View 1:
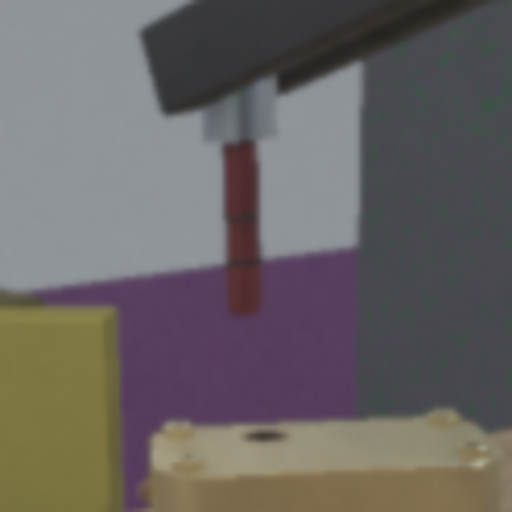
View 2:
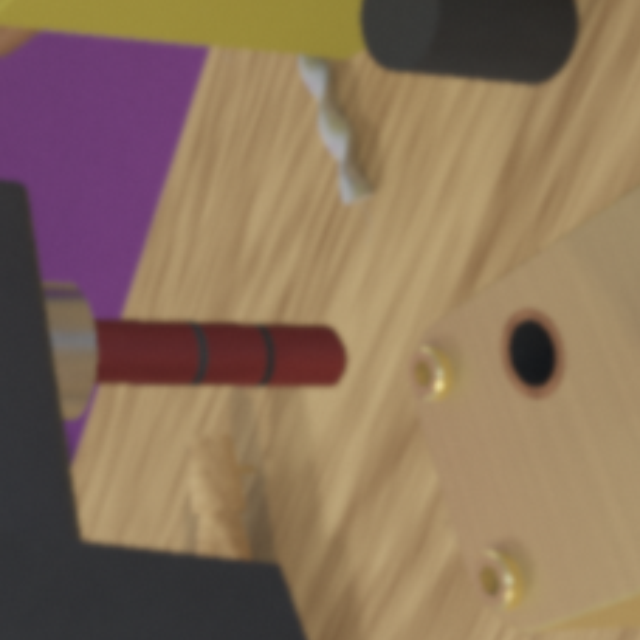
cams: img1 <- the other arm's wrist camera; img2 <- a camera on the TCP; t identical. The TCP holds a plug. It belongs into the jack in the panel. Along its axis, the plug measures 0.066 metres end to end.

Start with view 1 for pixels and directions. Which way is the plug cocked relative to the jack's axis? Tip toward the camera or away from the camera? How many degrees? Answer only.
0°
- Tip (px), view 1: (245, 314)
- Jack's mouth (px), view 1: (264, 436)
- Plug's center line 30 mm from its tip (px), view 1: (239, 138)
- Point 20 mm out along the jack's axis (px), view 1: (264, 326)
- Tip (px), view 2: (335, 356)
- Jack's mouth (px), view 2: (532, 353)
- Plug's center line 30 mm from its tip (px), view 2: (68, 350)
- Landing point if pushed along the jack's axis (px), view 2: (510, 360)
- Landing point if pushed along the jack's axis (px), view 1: (245, 436)
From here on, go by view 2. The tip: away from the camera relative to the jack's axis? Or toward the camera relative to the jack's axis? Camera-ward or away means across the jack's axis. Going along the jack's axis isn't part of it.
Away
